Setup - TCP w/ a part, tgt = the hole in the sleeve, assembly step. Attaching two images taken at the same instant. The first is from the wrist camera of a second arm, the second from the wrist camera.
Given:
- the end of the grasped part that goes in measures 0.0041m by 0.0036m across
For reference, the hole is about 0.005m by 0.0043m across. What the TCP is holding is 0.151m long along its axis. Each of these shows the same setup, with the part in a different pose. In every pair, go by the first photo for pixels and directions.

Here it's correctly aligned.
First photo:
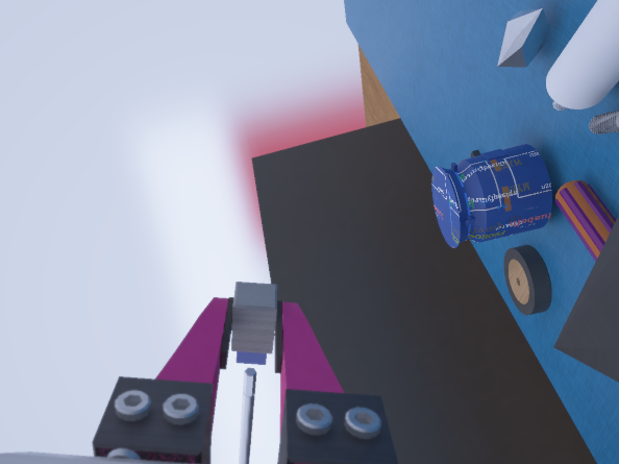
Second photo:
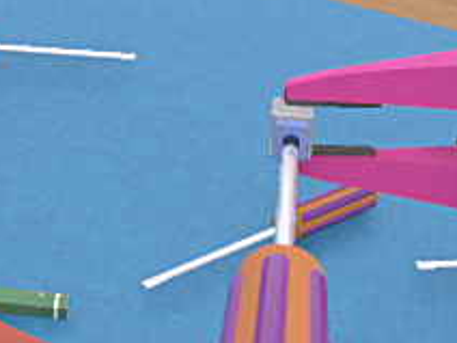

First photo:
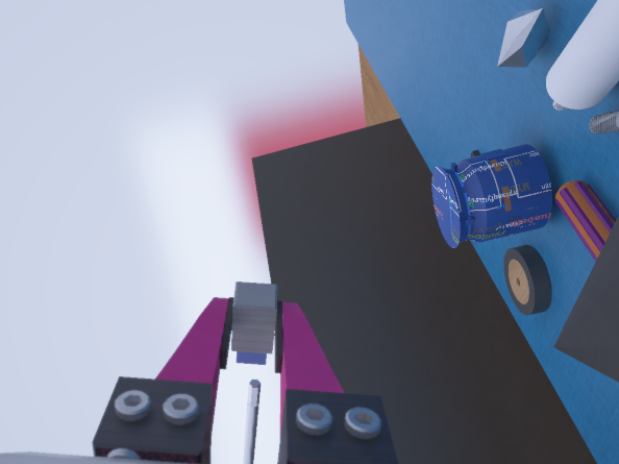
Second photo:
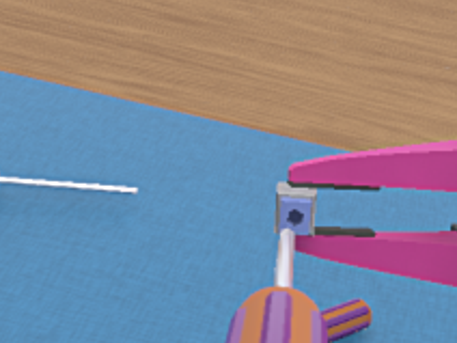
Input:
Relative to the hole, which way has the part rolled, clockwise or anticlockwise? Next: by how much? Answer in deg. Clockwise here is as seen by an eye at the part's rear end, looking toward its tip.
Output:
5° clockwise
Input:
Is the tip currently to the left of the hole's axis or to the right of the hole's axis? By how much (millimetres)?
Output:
2 mm right
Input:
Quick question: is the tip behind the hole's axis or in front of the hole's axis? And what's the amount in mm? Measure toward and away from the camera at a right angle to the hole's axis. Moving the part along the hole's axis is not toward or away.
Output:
2 mm behind
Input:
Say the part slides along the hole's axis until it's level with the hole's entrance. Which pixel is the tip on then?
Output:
[257, 350]

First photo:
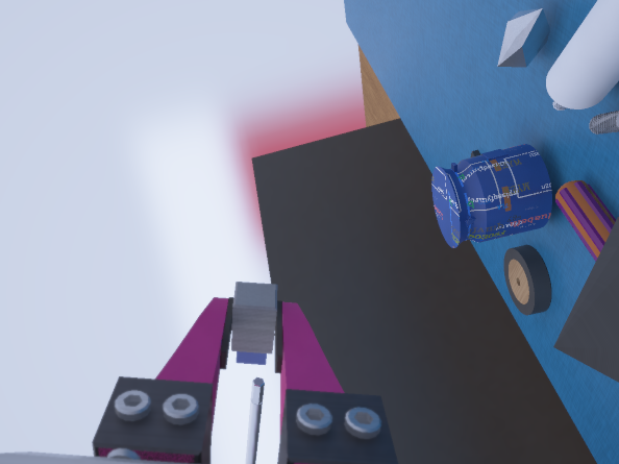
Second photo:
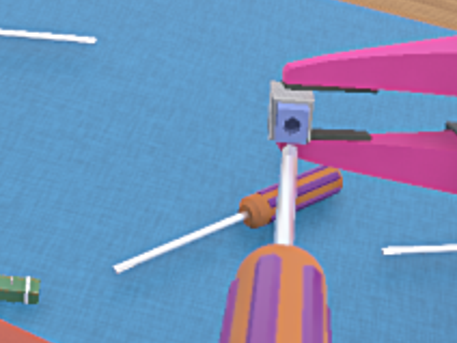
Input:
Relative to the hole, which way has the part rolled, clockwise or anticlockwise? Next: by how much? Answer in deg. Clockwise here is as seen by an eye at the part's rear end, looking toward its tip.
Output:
11° anticlockwise
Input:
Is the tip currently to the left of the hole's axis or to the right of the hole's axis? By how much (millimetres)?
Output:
3 mm right
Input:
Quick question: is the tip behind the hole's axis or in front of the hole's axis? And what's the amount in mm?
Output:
1 mm behind
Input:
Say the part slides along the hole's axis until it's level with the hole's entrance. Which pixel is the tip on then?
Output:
[261, 352]

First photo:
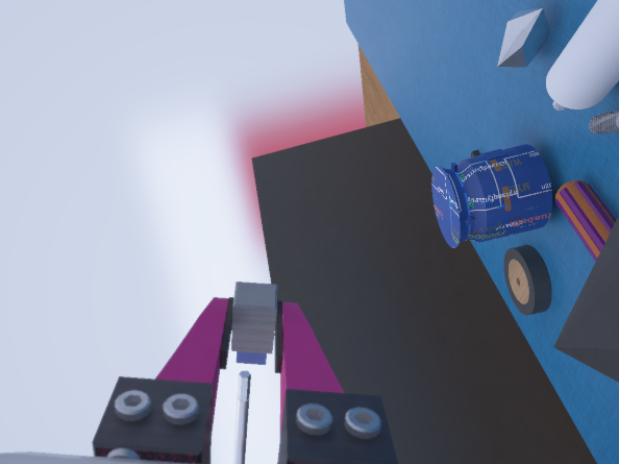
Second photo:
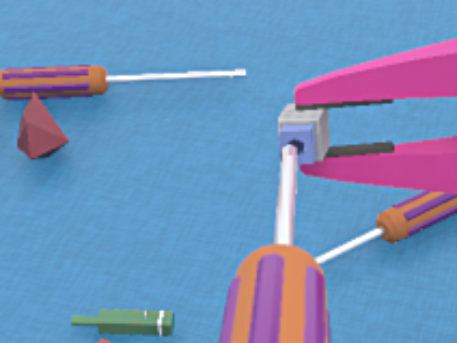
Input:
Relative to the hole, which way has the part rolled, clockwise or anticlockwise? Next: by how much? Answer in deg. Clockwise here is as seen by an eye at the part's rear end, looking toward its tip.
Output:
3° clockwise
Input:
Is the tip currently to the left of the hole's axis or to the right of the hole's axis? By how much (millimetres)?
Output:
2 mm left
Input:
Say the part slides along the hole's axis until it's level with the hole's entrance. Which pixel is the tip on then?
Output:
[246, 353]
